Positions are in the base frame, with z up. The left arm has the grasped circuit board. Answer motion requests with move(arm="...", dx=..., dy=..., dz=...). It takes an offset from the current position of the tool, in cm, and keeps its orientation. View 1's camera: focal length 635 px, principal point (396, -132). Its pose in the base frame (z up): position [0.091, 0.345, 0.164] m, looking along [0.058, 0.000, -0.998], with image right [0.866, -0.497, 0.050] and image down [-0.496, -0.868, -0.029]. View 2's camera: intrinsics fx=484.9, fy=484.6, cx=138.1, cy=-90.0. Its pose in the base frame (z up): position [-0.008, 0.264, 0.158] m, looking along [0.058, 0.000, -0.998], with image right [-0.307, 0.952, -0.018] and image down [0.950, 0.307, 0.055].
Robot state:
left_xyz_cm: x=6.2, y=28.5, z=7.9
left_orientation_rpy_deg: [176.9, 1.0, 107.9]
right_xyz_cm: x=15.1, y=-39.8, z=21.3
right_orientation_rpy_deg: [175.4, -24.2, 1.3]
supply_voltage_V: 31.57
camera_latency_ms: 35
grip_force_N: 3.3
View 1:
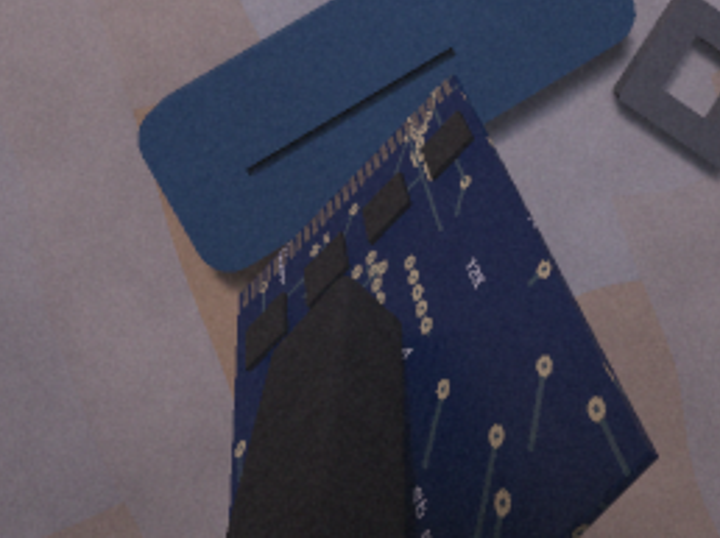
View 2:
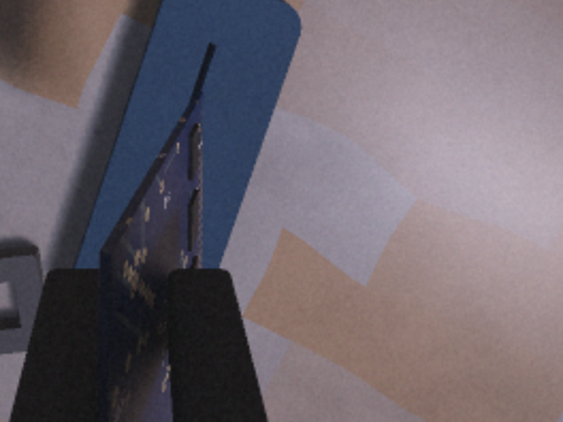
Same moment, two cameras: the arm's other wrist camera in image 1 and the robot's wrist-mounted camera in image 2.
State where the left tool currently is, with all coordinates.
x=6.2, y=28.5, z=7.9

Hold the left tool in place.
move(arm="left", dx=0.0, dy=0.0, dz=0.0)

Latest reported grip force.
3.3 N

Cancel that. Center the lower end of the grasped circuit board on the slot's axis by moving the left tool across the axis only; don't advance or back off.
move(arm="left", dx=0.0, dy=0.0, dz=0.0)
